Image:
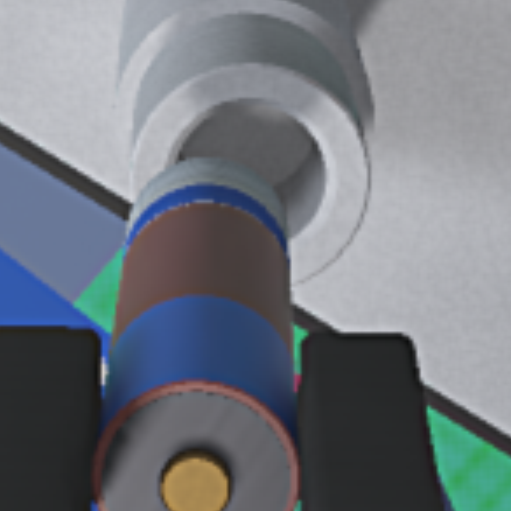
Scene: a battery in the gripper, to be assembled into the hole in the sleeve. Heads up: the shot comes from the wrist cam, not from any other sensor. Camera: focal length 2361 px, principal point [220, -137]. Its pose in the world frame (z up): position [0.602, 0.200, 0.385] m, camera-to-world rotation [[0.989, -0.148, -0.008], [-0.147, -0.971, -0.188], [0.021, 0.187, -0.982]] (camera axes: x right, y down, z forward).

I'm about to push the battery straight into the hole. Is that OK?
No. Shift the battery 4 mm right and 2 mm to the far side. Then slide it straight in.

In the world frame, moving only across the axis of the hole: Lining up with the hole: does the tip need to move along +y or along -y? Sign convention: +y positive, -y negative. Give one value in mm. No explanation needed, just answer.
-2

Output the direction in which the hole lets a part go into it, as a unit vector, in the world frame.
[0.00, 0.00, -1.00]

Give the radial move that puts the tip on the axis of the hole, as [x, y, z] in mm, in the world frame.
[4.1, -2.4, 0.0]
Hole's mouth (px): [250, 181]
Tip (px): [207, 233]
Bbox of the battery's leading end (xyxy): [127, 156, 288, 309]
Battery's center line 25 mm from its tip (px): [202, 340]
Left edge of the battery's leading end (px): [127, 238]
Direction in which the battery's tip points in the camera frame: [0.01, -0.18, 0.98]
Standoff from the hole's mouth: 20 mm
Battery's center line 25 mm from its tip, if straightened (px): [212, 341]
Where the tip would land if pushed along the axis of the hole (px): [204, 163]
